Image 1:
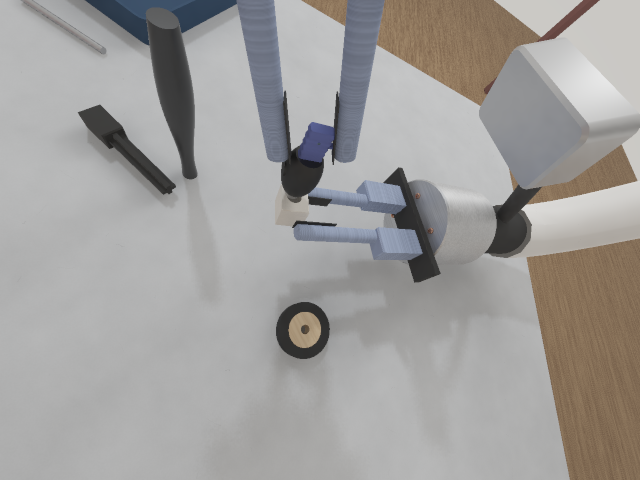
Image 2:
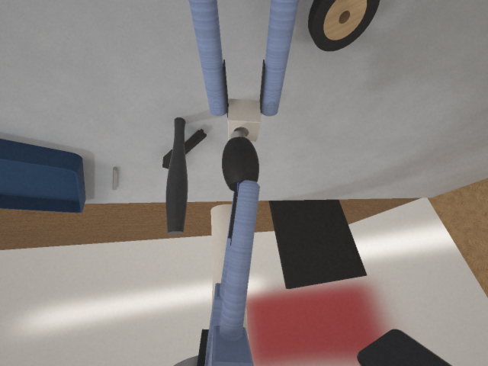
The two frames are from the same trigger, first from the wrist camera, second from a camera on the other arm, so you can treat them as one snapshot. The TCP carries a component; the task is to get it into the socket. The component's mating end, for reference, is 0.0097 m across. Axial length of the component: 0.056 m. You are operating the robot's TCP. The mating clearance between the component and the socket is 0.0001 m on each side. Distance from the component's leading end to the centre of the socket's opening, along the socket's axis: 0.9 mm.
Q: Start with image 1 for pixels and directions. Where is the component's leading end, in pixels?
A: (291, 192)
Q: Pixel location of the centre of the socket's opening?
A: (294, 196)
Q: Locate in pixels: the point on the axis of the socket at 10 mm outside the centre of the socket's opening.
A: (298, 187)
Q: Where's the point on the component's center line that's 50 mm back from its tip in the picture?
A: (318, 137)
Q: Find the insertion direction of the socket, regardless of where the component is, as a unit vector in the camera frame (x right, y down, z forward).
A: [-0.36, 0.43, 0.83]
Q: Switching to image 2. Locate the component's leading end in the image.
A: (237, 135)
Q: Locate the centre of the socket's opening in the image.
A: (241, 132)
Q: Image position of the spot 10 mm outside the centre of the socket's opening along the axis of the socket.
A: (241, 144)
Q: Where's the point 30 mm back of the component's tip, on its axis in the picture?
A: (241, 175)
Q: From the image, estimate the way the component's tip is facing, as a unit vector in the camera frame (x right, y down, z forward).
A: [-0.08, -0.90, 0.43]
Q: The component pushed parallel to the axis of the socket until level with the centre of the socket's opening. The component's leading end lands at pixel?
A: (237, 134)
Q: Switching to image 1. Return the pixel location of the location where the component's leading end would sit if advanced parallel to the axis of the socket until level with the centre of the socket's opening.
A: (291, 193)
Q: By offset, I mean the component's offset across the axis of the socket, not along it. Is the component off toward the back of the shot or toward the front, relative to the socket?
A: Toward the back
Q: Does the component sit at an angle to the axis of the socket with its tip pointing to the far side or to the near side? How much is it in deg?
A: far side, 5°
